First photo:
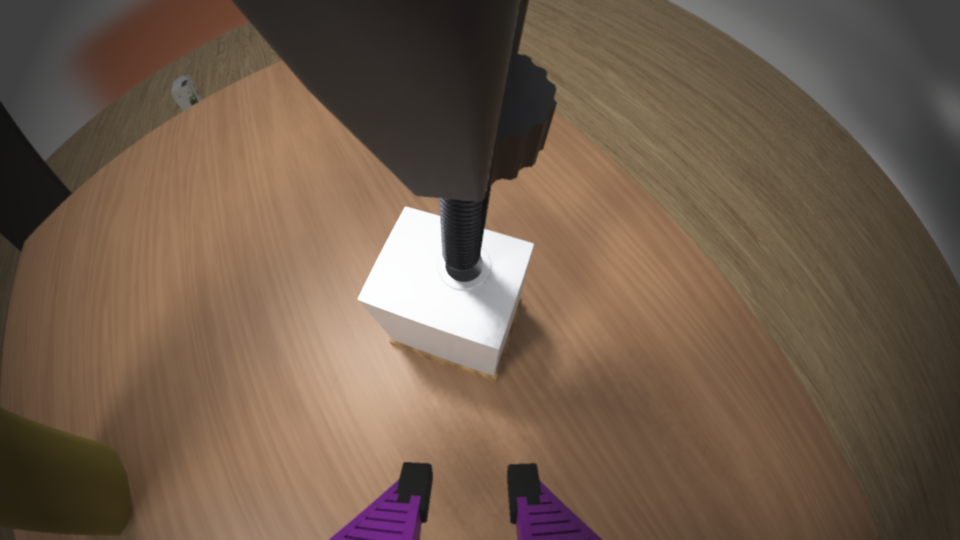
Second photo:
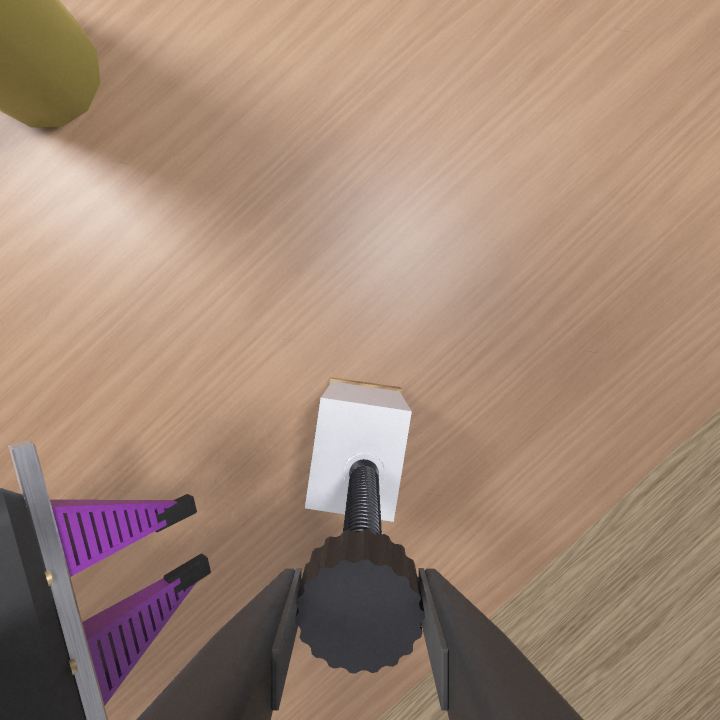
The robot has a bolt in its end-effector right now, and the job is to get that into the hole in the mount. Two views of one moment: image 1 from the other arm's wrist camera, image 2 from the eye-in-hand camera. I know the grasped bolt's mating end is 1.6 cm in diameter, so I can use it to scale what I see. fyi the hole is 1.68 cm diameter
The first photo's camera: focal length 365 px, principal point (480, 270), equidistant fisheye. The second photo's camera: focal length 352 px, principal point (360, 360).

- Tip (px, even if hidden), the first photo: (461, 254)
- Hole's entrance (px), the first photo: (464, 264)
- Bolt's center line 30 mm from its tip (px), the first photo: (463, 214)
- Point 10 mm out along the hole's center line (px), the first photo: (463, 253)
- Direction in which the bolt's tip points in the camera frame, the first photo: [-0.07, 0.41, 0.91]
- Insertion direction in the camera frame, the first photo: [0.01, 0.43, 0.90]
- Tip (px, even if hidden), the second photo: (364, 478)
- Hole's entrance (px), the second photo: (364, 473)
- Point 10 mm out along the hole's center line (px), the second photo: (364, 481)
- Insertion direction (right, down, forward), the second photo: [0.01, -0.07, 1.00]
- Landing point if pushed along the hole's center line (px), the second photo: (364, 472)
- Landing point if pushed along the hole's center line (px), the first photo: (462, 264)
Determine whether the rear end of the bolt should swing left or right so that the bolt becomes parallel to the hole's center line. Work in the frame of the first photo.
Left
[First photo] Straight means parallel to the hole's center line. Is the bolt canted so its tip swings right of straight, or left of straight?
Left
